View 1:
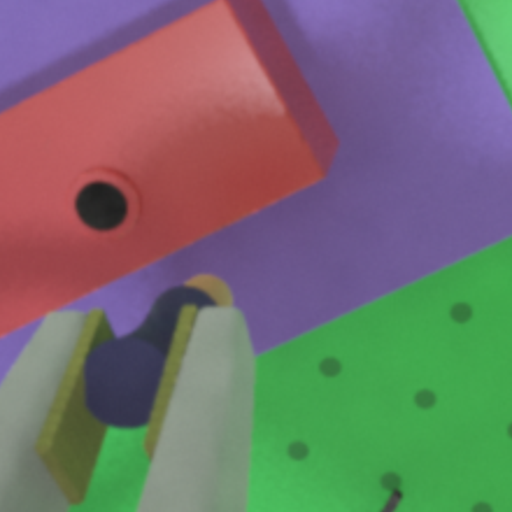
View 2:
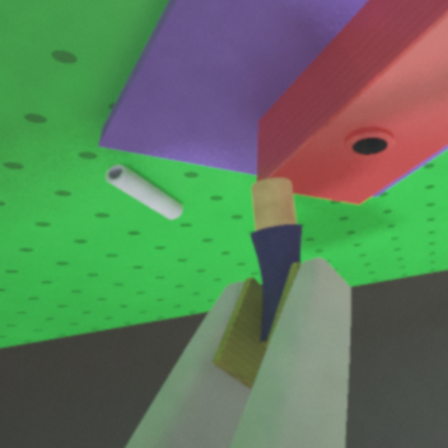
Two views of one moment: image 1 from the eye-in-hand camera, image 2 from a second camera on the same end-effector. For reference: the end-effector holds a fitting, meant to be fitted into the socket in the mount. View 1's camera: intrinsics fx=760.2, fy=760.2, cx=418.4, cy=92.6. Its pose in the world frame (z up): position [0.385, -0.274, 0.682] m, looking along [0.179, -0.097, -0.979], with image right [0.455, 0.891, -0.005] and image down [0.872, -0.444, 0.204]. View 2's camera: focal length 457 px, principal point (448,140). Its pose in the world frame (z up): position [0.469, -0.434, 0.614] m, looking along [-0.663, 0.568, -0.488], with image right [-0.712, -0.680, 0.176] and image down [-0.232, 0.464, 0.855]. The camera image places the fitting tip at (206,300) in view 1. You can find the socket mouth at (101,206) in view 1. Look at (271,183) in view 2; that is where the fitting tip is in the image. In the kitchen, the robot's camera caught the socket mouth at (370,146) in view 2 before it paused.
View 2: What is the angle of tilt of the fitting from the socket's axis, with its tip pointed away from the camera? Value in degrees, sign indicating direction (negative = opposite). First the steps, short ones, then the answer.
If it were straight, the fitting would be seen about 64° from end-on
It's seen about 72° from end-on
Its rear end leans 72 - 64 = 8° further from the camera, so its tip points nearer to the camera
Answer: -8
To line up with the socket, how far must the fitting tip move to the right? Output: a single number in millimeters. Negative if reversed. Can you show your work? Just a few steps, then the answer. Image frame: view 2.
Tip at (271,183), socket at (370,146)
Gap along the axis ≈ 9.6 mm
Pushed straight in, it lands at (271,149)
Its miss has a component of 98.2 px to the left
Scale that way ≈ 3.93 px/mm
Offset = 98.2 / 3.93 = 25.0 mm
Answer: +25.0
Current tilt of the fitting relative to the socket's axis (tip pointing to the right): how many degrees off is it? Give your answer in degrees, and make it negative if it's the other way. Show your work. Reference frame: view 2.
Tip at (271,183)
20 mm back along its center line: (280,265)
If it were straight, that would be at (270,264)
The difference has a component of 8.9 px to the right
At about 4.7 px/mm, that's 8.9 / 4.7 = 1.9 mm
Its rear end leans asin(1.9 / 20) = 5° that way, so its tip points to the left
Answer: -5
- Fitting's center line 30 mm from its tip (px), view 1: (141,367)
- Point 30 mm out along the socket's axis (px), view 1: (14,279)
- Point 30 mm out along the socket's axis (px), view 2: (381,254)
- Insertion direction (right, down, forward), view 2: [-0.18, -0.85, 0.49]
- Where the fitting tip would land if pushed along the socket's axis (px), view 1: (221,275)
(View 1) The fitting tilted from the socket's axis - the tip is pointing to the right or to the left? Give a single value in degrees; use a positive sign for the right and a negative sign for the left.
0
